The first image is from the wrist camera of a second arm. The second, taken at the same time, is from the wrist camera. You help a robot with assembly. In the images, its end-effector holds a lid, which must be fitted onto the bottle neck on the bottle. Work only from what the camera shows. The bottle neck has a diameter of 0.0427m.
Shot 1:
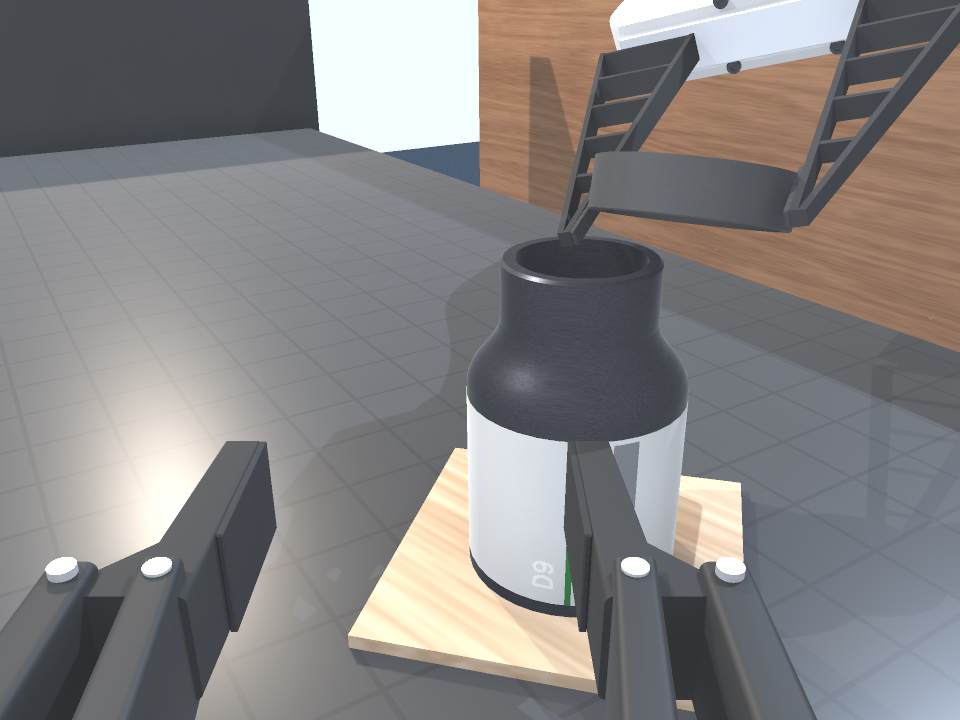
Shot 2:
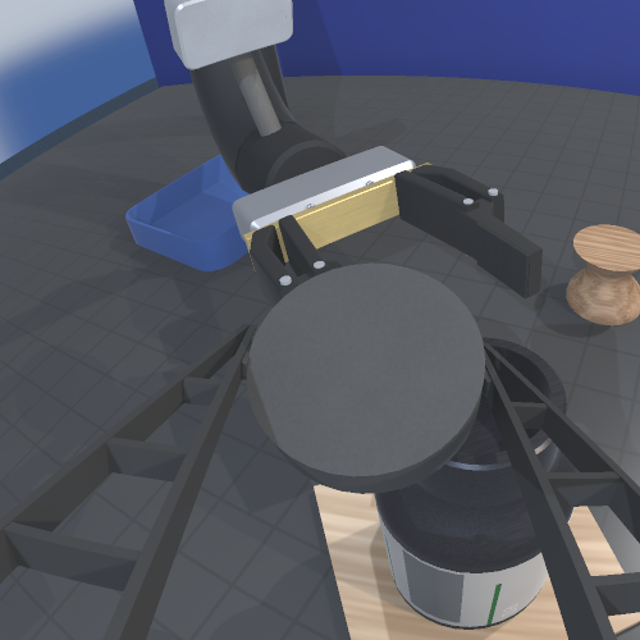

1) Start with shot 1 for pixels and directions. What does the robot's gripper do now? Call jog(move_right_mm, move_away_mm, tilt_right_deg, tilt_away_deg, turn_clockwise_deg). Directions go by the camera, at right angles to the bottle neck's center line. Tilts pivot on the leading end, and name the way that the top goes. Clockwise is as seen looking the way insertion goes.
jog(-25.8, 4.0, -5, -16, 0)
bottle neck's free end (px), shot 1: (581, 257)
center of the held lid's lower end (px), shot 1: (687, 220)
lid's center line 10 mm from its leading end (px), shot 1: (693, 179)
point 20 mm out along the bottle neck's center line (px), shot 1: (584, 180)
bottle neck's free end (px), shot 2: (480, 394)
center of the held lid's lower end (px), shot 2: (370, 387)
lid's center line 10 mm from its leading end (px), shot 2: (364, 366)
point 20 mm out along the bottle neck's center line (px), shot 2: (482, 333)
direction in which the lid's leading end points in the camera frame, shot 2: [0.17, 0.54, 0.83]
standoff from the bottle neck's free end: 11.8 mm
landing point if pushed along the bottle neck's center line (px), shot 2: (376, 419)
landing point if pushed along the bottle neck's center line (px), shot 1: (683, 266)
